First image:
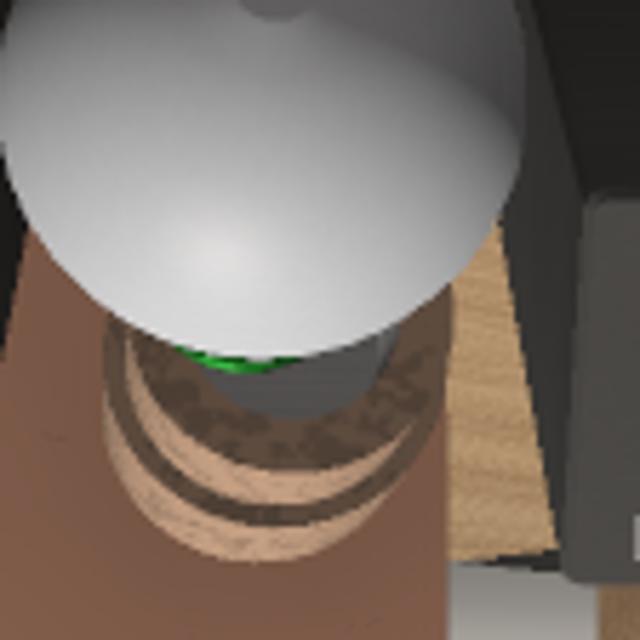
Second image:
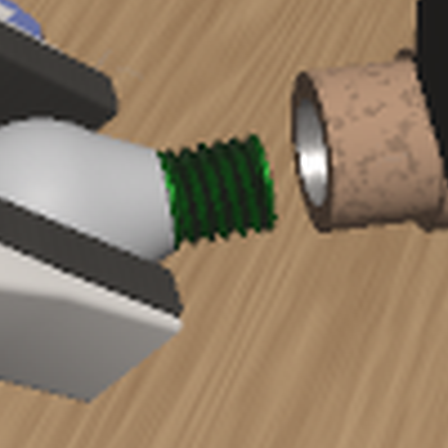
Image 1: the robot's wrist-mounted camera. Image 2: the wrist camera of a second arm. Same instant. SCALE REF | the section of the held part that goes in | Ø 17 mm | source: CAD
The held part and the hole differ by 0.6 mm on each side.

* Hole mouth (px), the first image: (291,310)
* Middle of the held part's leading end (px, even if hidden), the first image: (243,274)
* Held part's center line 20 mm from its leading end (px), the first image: (252,186)
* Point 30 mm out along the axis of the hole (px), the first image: (324,215)
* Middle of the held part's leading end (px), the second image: (264,181)
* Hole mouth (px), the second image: (311,151)
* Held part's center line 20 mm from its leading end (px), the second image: (145,204)
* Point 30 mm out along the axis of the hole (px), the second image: (133,172)
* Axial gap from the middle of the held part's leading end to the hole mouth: 8.9 mm
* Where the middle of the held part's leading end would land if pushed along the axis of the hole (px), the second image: (317,175)
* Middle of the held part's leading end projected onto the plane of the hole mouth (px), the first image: (236,299)
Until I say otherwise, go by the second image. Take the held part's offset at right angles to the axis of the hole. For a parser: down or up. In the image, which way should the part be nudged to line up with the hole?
up
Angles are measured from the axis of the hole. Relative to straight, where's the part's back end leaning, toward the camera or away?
It's leaning away from the camera.
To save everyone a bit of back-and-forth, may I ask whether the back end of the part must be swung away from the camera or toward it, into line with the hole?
Toward
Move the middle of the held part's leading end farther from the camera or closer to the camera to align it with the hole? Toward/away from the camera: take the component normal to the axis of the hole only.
Farther
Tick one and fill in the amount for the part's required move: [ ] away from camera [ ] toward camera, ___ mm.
Away from camera, 2.2 mm
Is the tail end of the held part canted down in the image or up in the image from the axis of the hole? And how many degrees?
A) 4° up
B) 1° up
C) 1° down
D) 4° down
D
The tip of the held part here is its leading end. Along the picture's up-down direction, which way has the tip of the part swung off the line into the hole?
Upward
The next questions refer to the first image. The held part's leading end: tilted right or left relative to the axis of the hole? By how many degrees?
1° right
